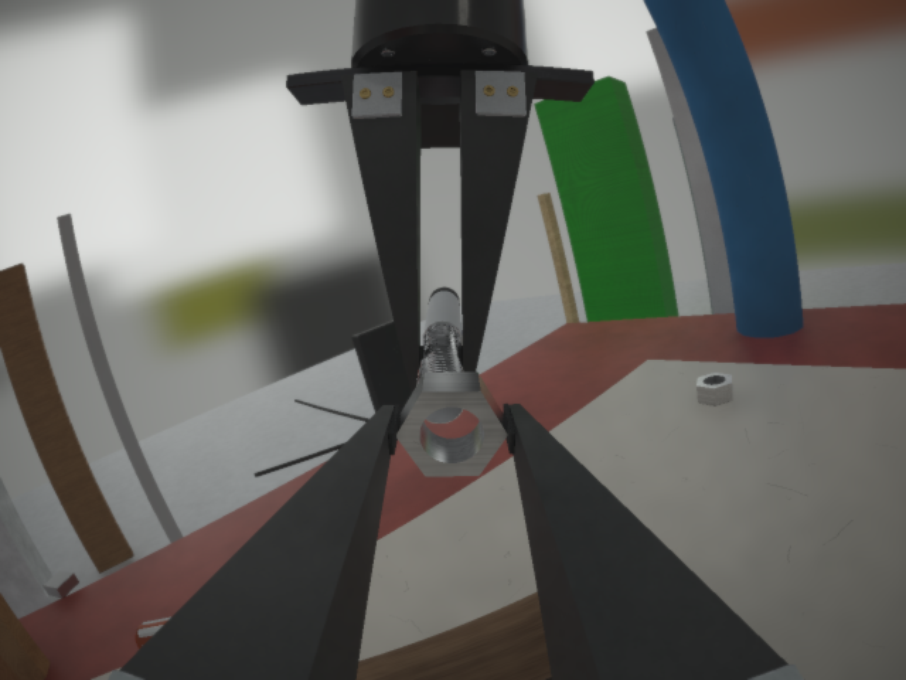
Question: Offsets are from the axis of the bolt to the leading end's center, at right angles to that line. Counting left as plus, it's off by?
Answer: -3.6 mm
